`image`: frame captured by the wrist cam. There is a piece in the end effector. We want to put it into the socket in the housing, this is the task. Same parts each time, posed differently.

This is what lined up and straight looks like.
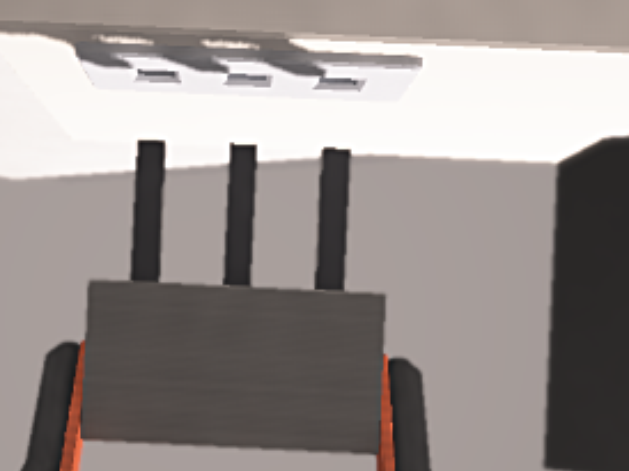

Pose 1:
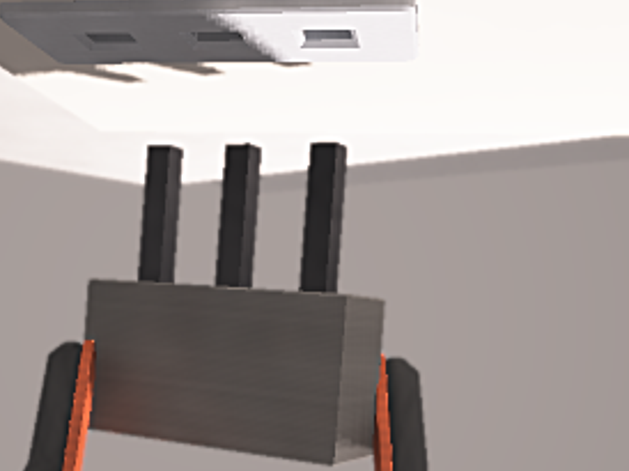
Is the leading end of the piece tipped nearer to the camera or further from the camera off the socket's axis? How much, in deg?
Nearer, 1°

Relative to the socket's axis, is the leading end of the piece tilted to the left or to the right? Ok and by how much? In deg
Right, 1°

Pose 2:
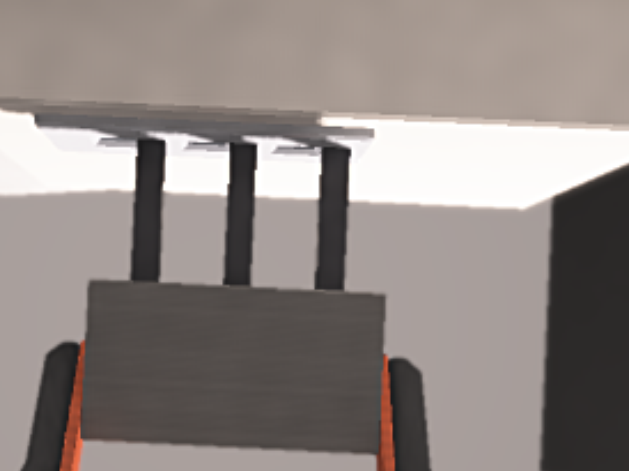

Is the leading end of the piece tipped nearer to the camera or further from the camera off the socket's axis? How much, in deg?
0°

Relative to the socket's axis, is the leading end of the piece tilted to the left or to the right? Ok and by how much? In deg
0°

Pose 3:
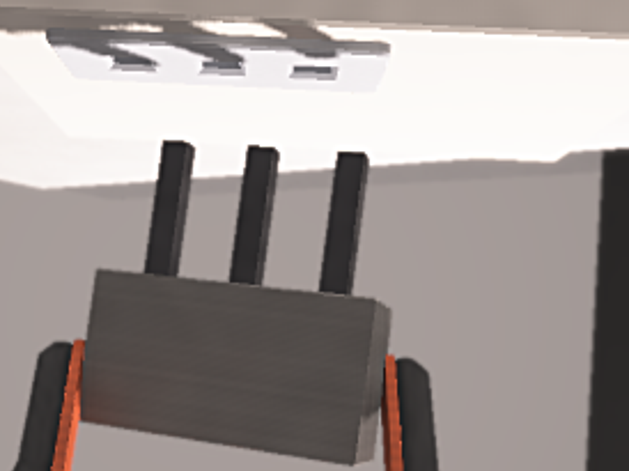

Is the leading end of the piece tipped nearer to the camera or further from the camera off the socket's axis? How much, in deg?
Further, 1°

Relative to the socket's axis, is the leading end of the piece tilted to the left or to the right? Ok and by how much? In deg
Right, 4°

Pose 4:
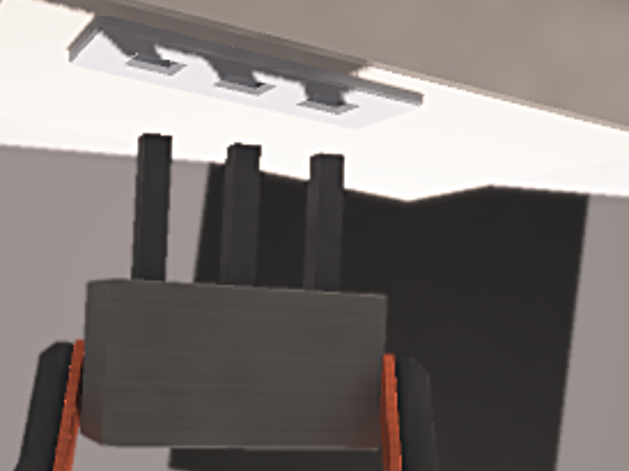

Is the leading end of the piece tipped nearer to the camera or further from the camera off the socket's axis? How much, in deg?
Nearer, 2°

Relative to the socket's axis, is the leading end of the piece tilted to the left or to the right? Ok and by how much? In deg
Left, 5°

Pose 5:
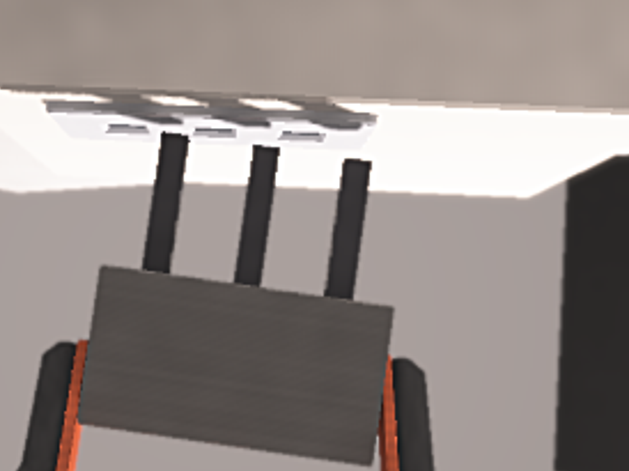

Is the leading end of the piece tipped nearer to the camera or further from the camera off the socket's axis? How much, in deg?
Further, 2°

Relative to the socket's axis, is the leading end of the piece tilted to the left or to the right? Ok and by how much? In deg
Right, 5°

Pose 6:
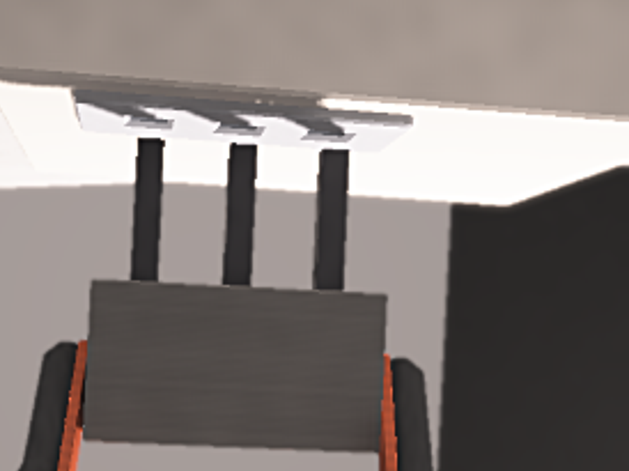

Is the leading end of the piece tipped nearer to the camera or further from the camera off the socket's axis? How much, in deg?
Nearer, 1°

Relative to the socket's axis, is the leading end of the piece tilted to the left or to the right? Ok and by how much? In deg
Left, 1°

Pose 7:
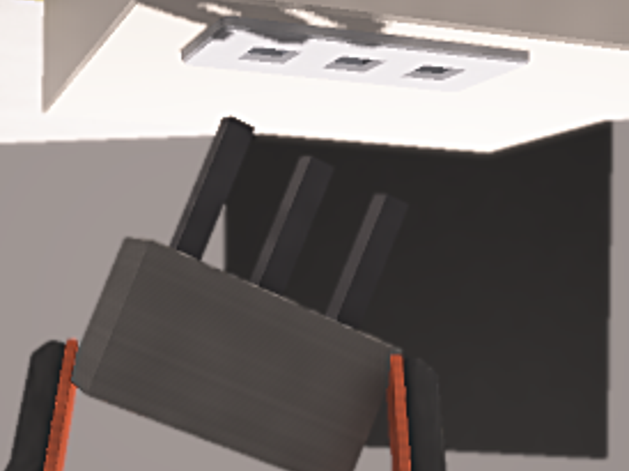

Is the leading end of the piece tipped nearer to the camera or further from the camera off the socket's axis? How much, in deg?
Further, 4°

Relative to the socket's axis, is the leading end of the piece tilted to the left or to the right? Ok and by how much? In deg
Right, 21°
